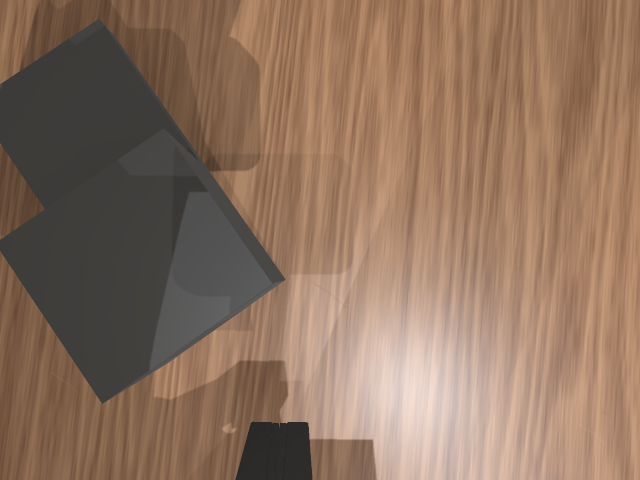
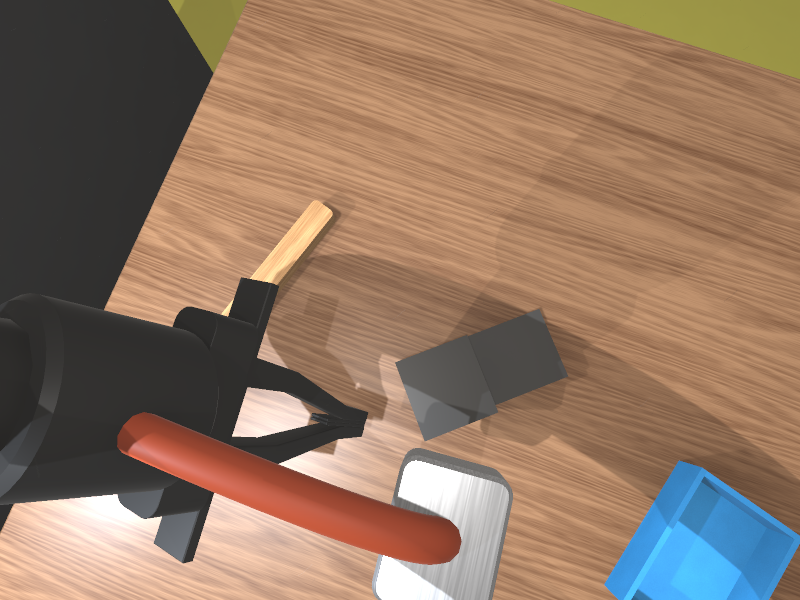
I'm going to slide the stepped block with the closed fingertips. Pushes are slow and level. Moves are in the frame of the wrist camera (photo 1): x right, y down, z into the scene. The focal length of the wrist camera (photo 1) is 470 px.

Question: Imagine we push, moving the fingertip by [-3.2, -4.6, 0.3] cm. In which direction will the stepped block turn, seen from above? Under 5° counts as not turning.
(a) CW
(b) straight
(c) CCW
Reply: b
